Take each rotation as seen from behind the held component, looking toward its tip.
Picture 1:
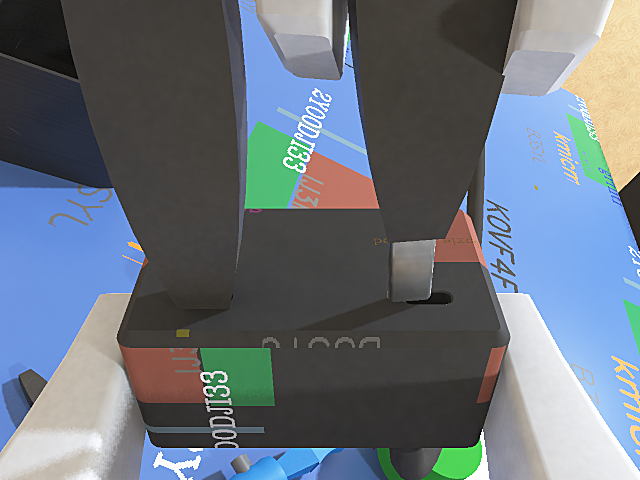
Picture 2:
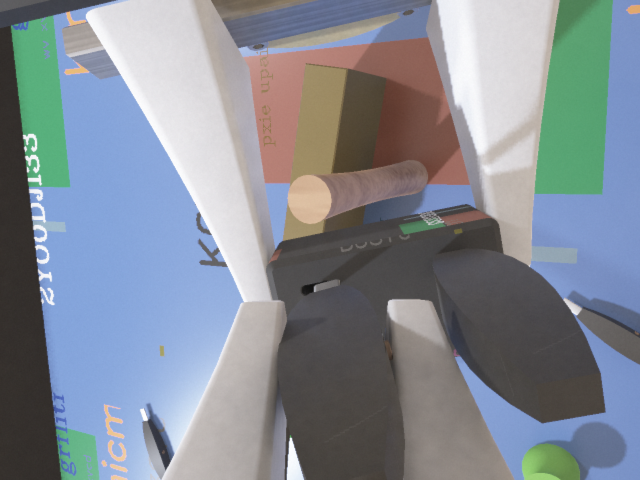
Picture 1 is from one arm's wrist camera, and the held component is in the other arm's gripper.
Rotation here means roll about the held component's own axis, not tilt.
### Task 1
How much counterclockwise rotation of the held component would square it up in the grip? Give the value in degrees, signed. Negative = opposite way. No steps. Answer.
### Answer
-14

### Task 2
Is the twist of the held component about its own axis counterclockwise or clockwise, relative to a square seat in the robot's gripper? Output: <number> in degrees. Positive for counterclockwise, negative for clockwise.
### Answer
14
